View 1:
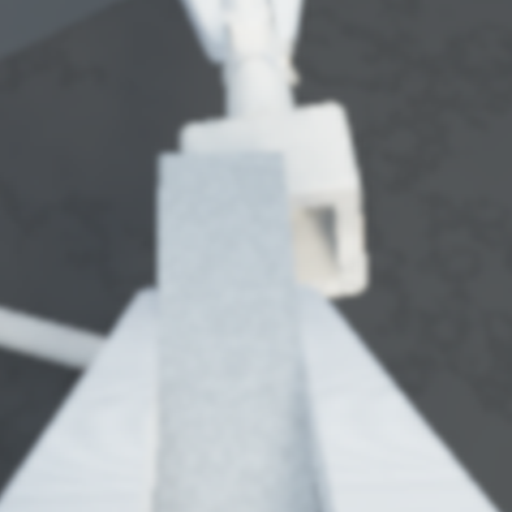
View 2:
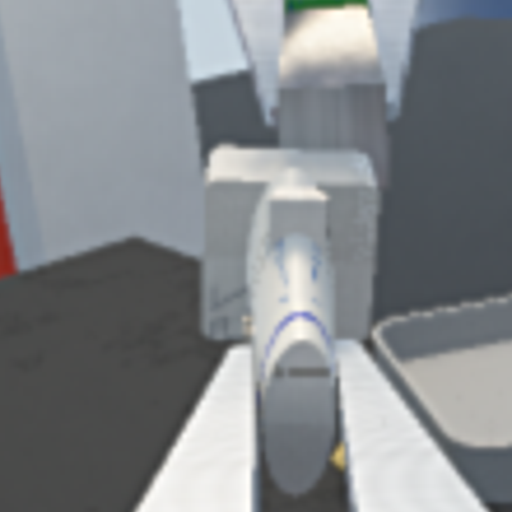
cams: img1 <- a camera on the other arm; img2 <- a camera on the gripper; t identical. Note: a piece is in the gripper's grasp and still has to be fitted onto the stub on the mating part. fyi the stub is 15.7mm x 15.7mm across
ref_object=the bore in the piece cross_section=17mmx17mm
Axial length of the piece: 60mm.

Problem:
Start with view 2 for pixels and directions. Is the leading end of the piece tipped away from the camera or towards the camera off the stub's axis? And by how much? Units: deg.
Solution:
0°
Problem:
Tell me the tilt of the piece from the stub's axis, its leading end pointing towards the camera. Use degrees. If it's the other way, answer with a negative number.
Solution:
0
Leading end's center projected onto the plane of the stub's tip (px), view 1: (280, 255)
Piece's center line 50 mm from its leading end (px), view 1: (249, 35)
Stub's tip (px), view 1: (224, 195)
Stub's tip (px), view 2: (333, 138)
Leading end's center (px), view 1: (279, 251)
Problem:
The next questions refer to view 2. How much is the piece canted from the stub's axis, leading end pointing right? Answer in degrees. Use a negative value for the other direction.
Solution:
-2
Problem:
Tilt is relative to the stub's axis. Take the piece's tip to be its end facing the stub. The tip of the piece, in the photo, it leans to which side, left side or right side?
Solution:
left
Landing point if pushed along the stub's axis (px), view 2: (286, 223)
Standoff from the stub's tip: 0.6 mm
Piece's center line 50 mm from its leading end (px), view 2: (296, 376)
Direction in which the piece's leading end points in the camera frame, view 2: [-0.02, -0.38, 0.93]
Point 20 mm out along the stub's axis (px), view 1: (220, 96)
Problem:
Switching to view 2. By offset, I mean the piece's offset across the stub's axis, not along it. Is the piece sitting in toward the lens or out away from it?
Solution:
out
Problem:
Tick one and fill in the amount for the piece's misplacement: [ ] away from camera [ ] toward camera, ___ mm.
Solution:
Away from camera, 13.1 mm
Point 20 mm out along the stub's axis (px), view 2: (336, 179)
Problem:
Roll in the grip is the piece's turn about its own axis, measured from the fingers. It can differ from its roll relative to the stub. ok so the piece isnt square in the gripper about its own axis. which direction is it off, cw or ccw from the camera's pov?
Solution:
cw
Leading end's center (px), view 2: (286, 224)
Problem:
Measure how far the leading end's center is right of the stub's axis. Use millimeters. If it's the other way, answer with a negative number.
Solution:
-6.9
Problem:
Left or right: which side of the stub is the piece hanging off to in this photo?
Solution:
left
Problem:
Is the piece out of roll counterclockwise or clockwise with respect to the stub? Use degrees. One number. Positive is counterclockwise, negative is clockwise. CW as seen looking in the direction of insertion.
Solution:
-6
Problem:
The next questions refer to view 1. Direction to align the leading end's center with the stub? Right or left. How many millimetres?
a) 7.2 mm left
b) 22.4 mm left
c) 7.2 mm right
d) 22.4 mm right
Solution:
a
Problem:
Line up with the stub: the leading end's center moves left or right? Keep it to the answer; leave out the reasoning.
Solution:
Left
